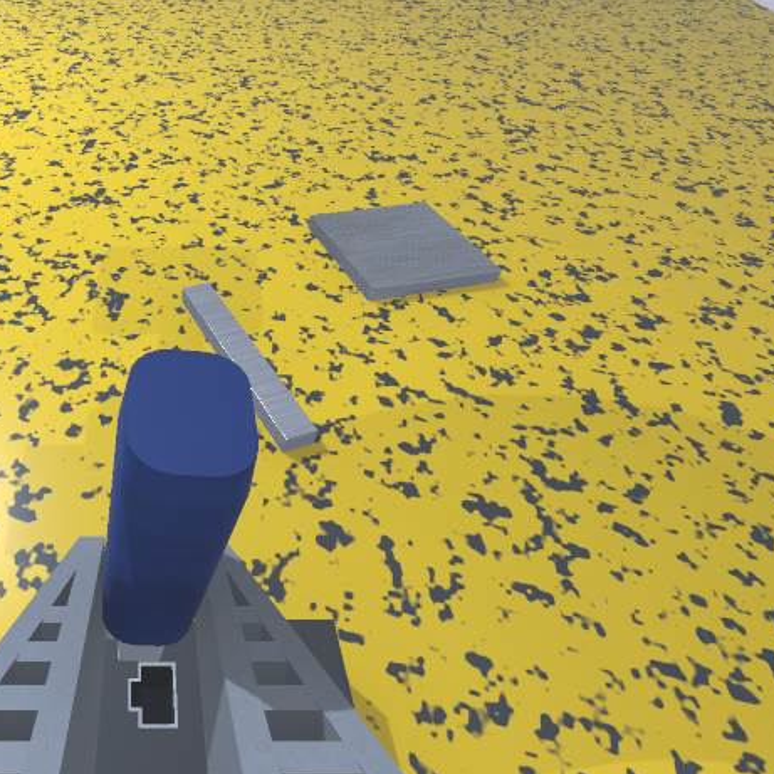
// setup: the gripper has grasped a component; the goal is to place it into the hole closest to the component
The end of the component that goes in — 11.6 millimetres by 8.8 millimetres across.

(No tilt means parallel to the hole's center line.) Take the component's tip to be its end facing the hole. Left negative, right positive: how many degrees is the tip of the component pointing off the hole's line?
-5°
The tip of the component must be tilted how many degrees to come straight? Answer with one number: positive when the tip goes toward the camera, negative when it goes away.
+2°
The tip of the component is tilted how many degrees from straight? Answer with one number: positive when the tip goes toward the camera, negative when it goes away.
-2°
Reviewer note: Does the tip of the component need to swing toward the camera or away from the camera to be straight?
The tip needs to swing 2° toward the camera.
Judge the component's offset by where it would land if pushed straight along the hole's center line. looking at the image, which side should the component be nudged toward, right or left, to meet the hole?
right
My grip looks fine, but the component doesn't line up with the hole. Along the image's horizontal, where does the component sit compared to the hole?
To the left of it.
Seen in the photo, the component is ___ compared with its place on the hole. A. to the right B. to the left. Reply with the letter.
B
